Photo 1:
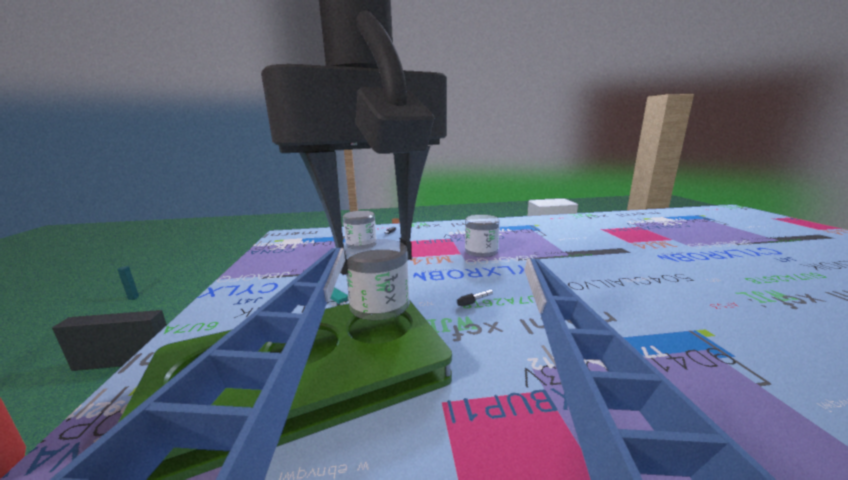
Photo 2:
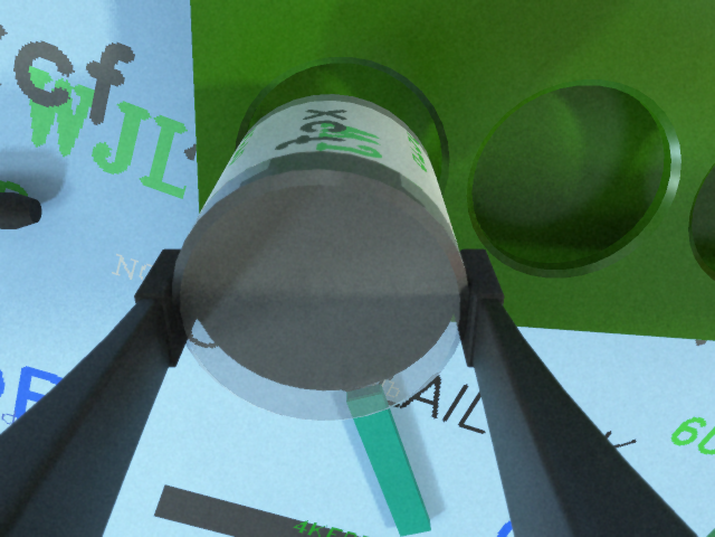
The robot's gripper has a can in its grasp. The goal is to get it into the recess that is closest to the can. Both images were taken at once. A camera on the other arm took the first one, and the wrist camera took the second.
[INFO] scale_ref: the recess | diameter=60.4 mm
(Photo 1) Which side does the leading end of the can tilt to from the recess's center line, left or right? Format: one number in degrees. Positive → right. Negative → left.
0
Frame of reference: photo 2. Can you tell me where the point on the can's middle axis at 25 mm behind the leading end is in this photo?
(328, 237)
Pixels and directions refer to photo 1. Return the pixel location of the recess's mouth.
(379, 323)
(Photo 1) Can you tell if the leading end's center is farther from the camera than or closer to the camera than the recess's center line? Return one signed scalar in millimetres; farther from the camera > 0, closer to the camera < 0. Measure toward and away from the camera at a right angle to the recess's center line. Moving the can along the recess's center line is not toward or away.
2.5
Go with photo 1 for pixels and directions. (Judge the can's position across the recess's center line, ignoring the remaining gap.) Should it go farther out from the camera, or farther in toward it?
Farther in toward the camera, 2.5 mm.
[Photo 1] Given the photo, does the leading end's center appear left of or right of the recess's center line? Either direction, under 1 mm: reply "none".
Right
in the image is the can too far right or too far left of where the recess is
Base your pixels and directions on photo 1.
too far right
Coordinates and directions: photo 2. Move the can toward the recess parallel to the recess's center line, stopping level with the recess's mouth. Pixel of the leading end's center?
(334, 173)
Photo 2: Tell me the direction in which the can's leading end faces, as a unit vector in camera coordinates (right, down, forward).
[0.00, -0.47, 0.88]
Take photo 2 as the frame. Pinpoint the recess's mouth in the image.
(342, 168)
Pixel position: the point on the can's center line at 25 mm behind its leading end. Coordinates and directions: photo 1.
(378, 281)
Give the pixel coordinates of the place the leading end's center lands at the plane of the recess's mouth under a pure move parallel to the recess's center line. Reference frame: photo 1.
(381, 321)
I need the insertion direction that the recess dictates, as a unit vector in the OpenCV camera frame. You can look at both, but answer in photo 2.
[0.00, -0.47, 0.88]
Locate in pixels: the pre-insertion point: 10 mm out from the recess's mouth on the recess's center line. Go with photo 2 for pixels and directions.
(341, 180)
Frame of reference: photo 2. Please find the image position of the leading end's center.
(332, 196)
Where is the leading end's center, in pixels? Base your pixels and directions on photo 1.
(380, 305)
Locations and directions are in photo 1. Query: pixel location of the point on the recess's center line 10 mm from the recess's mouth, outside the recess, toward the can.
(379, 314)
